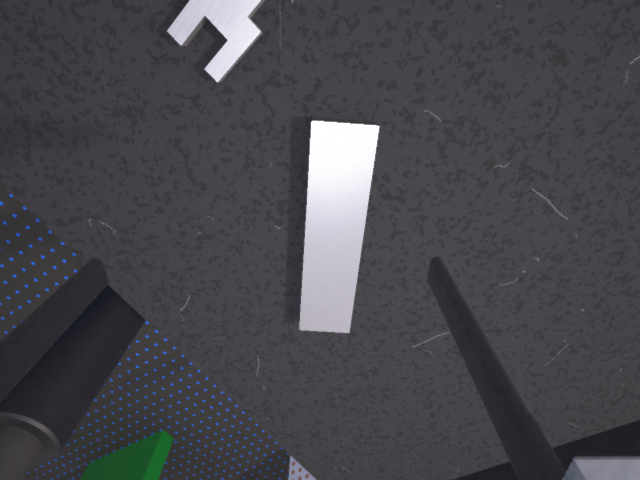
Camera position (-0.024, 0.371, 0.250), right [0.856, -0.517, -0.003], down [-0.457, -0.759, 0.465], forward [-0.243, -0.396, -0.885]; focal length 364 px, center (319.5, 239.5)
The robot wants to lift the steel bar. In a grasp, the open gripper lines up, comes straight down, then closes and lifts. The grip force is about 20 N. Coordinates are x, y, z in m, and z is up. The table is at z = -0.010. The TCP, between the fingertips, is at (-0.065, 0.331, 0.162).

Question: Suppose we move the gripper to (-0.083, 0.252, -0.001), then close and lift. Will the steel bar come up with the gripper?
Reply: Yes.
